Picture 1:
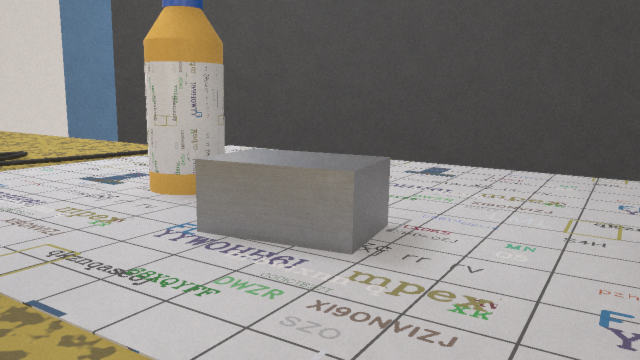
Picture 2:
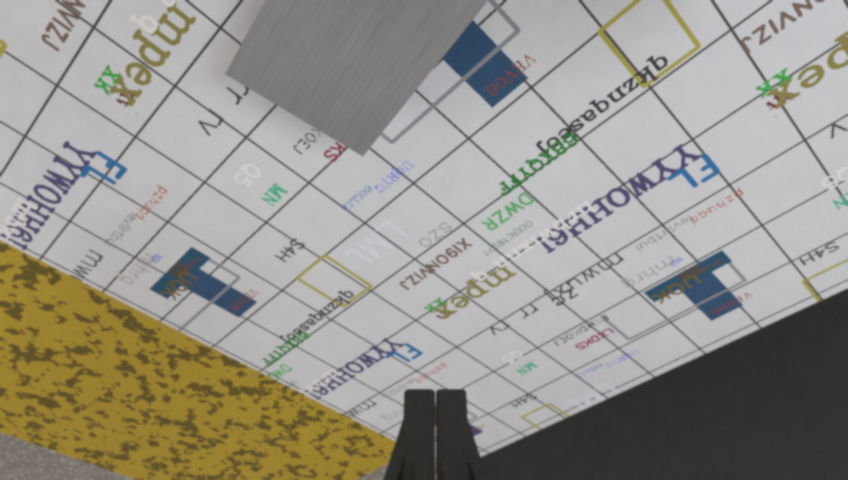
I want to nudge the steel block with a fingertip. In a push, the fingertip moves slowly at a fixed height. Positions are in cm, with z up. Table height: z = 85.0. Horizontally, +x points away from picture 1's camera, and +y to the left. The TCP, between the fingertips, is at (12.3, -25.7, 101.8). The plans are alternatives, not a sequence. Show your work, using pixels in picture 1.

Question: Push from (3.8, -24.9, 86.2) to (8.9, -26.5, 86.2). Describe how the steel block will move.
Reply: Center of mass: (296, 193)
Path: (309, 234) to (342, 208)
Looking along the push, its line passes 2.5 cm right of the center of mass.
Pushing on the right turns it counterclockwise.
Answer: It slides, and turns counterclockwise by about 45° (seen from above).

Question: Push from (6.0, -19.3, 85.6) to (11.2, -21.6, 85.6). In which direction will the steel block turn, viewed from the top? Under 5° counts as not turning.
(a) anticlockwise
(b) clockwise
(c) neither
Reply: Center of mass: (296, 193)
Path: (194, 233) to (254, 209)
Looking along the push, its line passes 3.1 cm left of the center of mass.
Pushing on the left turns it clockwise.
Answer: b

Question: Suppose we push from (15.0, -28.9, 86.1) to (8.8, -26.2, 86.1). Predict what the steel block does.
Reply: Center of mass: (296, 193)
Path: (374, 190) to (335, 211)
Looking along the push, its line passes 2.1 cm left of the center of mass.
Pushing on the left turns it clockwise.
Answer: It slides, and turns clockwise by about 35° (seen from above).

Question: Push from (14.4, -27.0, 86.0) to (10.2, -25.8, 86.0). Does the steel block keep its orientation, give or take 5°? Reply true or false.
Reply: Center of mass: (296, 193)
Path: (345, 192) to (328, 207)
Looking along the push, its line passes 1.5 cm left of the center of mass.
Pushing on the left turns it clockwise.
Answer: false

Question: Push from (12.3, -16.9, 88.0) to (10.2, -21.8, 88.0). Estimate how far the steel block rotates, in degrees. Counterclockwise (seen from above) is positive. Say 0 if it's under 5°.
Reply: Center of mass: (296, 193)
Path: (179, 163) to (257, 170)
The line of the push goes through the center of mass.
That leaves almost no lever to turn it.
Answer: 0

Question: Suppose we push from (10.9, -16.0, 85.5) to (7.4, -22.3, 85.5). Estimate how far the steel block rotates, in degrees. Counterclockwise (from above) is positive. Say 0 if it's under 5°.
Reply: Center of mass: (296, 193)
Path: (158, 209) to (260, 227)
Looking along the push, its line passes 2.4 cm right of the center of mass.
Pushing on the right turns it counterclockwise.
Answer: 35
